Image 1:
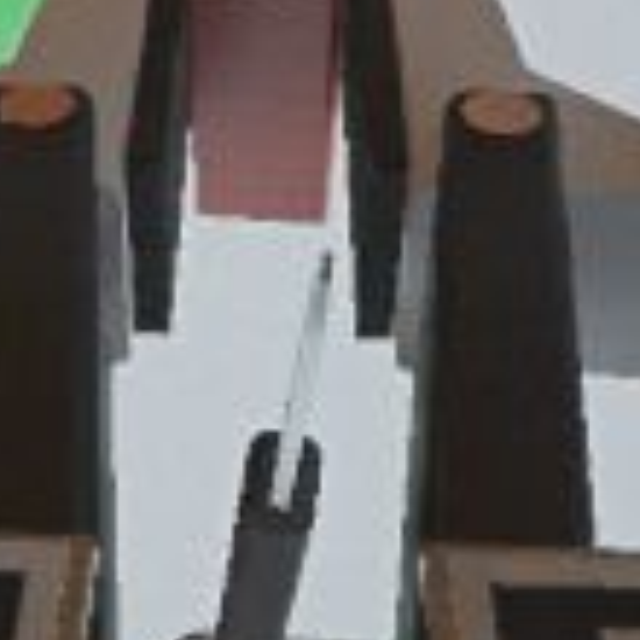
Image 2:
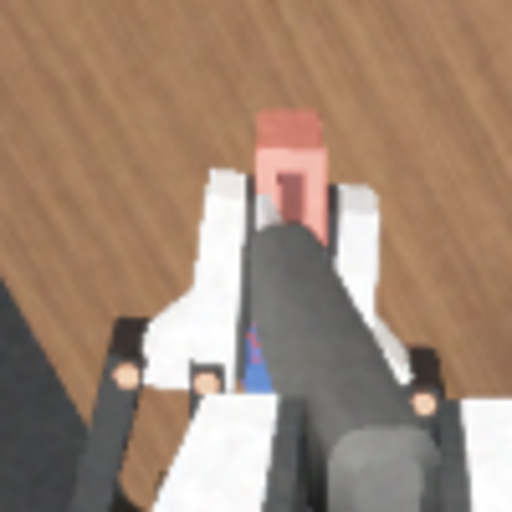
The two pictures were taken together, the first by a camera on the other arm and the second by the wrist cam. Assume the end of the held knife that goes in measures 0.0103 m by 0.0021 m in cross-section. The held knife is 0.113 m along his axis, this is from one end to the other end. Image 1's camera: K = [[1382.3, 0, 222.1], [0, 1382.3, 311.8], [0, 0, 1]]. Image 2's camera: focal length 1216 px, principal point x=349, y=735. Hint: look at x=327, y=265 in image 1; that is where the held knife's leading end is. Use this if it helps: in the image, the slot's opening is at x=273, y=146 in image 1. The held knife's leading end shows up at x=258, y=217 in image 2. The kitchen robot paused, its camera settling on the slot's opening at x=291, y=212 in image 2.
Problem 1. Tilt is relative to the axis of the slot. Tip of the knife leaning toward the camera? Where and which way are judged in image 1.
Yes
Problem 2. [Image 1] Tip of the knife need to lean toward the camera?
No
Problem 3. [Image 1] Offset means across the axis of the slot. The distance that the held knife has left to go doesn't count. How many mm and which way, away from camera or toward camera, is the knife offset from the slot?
3 mm away from the camera.
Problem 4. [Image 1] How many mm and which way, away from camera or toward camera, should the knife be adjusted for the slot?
3 mm toward the camera.
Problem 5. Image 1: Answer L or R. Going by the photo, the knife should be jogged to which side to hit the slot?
L
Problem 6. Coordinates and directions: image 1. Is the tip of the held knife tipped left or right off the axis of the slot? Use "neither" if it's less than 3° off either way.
right
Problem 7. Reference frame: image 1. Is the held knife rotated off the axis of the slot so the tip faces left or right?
right
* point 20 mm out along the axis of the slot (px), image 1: x=271, y=299
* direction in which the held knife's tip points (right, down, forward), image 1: [0.09, -0.65, -0.75]
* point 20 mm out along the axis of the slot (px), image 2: x=292, y=243
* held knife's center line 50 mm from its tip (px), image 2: x=296, y=308
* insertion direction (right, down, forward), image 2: [-0.05, -0.59, 0.81]
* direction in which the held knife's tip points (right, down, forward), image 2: [-0.15, -0.57, 0.81]
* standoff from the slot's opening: 18 mm
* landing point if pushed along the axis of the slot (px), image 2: x=260, y=191
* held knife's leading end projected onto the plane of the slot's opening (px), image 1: x=335, y=127
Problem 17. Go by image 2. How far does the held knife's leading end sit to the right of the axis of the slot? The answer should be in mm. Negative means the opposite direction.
-5
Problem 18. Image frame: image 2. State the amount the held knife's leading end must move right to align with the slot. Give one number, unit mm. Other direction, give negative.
+5
